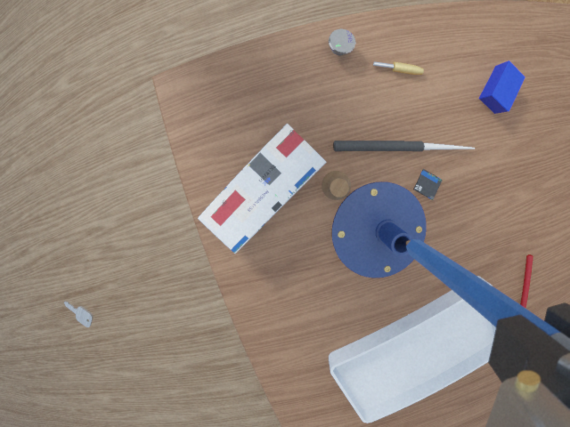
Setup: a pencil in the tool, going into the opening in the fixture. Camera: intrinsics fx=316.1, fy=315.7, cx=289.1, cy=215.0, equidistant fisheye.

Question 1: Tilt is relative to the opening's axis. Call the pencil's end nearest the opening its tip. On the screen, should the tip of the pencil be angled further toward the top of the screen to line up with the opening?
Yes

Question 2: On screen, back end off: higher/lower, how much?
Higher, 2.4°

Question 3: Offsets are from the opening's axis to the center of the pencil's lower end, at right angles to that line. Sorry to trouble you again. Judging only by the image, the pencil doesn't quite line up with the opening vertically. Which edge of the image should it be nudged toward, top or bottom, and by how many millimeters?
Bottom, 13.0 mm

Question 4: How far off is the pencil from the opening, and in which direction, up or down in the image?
13.0 mm up

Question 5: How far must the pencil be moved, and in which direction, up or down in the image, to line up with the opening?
13.0 mm down

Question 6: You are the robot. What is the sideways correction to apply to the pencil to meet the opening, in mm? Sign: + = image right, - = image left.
+11.7 mm

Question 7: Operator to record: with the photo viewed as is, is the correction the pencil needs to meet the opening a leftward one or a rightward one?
Rightward
